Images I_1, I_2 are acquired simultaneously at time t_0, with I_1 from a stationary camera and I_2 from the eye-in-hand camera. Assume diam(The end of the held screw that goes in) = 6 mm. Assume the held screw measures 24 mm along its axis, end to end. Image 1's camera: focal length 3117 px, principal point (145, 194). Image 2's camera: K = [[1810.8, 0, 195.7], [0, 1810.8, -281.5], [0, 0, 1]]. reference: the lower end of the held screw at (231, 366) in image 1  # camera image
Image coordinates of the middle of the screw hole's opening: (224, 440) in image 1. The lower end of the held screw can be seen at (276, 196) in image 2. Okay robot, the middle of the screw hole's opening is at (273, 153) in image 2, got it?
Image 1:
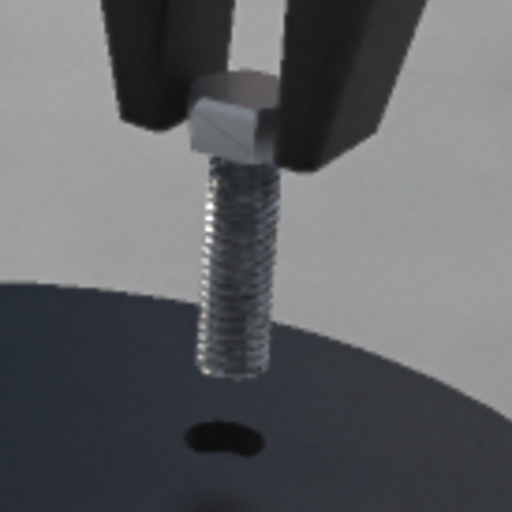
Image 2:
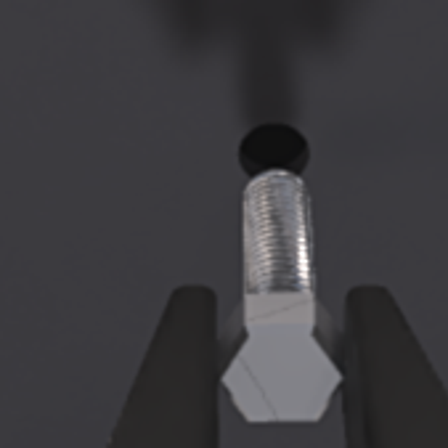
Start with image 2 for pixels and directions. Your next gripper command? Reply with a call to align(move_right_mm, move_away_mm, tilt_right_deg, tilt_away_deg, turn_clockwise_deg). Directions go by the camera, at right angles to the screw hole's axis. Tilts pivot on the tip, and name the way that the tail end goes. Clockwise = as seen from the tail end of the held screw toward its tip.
align(0.0, -0.1, 1, 0, 0)
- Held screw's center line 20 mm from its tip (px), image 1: (247, 139)
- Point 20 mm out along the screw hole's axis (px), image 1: (246, 219)
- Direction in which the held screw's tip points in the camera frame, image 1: [-0.05, 0.92, 0.38]
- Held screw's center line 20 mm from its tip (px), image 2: (280, 342)
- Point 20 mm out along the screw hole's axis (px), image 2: (283, 288)
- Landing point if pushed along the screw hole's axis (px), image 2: (273, 154)
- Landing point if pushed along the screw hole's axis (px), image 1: (224, 440)
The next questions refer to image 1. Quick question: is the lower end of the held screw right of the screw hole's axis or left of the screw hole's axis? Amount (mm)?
0.0 mm
